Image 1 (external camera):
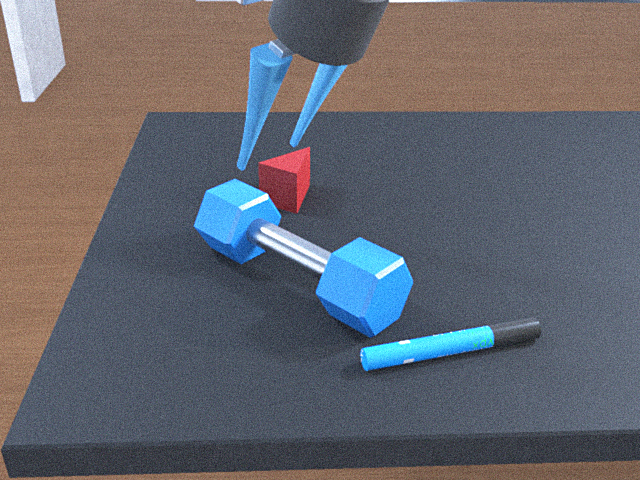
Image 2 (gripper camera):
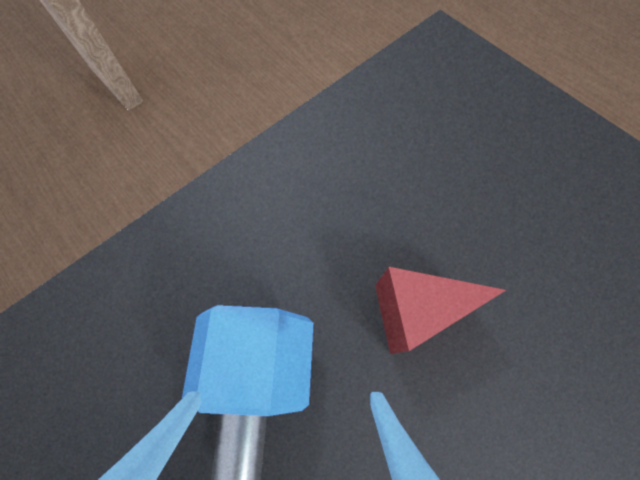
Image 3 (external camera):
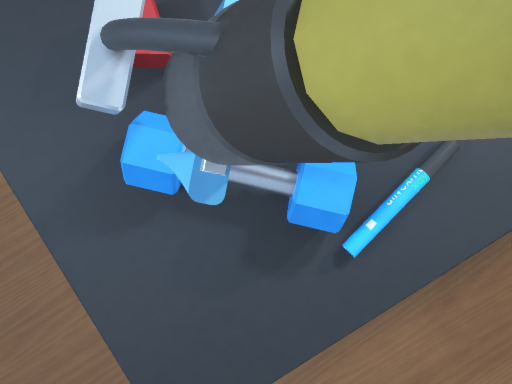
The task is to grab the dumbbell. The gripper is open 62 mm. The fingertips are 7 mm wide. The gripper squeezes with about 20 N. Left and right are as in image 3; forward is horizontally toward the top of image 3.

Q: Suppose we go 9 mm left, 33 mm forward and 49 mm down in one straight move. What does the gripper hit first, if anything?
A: The dumbbell
